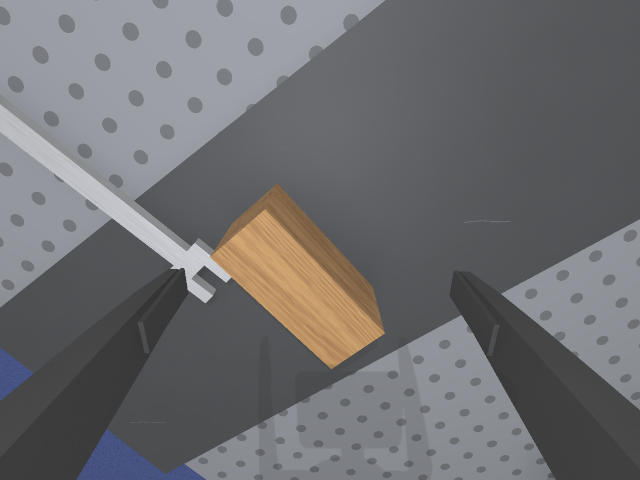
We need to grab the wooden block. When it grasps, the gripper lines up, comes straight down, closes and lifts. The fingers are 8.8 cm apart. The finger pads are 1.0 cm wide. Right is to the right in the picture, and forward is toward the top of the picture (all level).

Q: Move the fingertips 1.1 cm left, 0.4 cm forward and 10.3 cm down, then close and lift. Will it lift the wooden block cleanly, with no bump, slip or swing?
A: No

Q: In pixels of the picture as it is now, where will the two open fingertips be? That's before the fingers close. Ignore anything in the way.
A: (226, 190) and (374, 191)

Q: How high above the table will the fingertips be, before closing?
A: 2.9 cm

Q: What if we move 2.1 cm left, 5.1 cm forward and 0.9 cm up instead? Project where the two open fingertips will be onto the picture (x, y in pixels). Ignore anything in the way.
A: (63, 121) and (407, 124)

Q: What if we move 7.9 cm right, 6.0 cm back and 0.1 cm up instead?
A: (407, 414) and (629, 416)

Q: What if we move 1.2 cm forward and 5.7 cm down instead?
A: (225, 197) and (413, 199)

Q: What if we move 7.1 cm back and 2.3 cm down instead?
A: (225, 390) and (413, 391)

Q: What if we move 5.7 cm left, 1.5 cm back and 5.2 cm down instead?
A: (109, 254) and (291, 256)

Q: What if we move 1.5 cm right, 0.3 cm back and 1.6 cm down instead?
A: (243, 266) and (476, 268)

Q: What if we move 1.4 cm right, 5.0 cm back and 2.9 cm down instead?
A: (254, 345) and (444, 346)

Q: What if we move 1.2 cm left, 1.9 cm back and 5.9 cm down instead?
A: (209, 256) and (383, 258)
